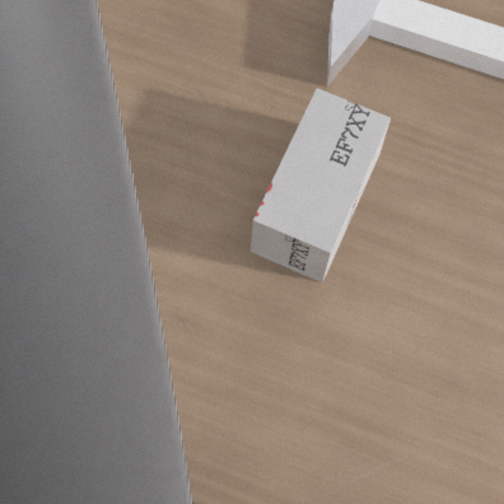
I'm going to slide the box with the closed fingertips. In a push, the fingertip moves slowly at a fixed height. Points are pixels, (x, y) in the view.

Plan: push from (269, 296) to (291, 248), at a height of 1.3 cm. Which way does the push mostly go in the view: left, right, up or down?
up

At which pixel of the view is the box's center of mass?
(319, 185)

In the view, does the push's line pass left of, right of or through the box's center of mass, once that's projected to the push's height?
Through it

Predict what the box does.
It slides along with almost no turn.
